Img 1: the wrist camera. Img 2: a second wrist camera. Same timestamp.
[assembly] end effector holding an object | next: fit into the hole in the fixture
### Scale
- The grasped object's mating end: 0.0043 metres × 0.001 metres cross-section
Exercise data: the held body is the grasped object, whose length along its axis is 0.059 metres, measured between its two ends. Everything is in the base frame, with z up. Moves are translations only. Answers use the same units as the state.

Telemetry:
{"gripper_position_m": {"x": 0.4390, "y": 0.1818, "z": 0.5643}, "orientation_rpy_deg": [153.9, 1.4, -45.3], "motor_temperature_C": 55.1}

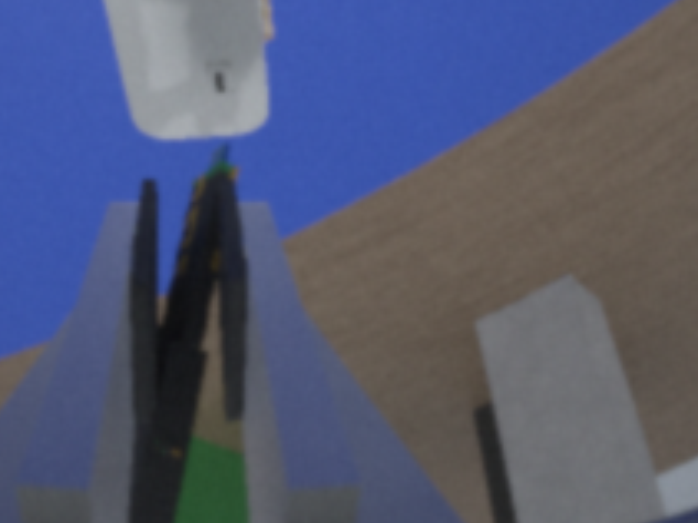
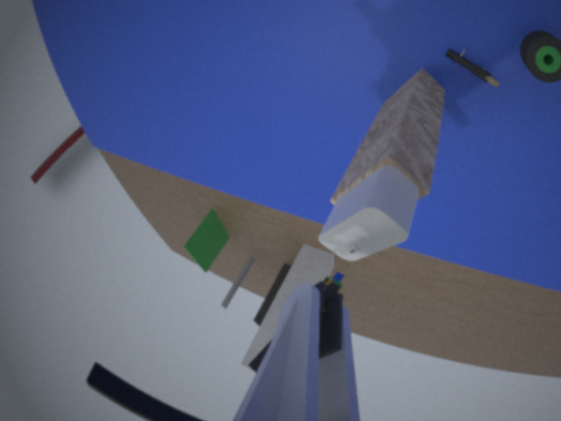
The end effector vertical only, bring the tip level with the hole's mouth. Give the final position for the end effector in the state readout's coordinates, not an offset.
{"x": 0.4390, "y": 0.1818, "z": 0.5518}
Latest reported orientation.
[153.9, 1.4, -45.3]
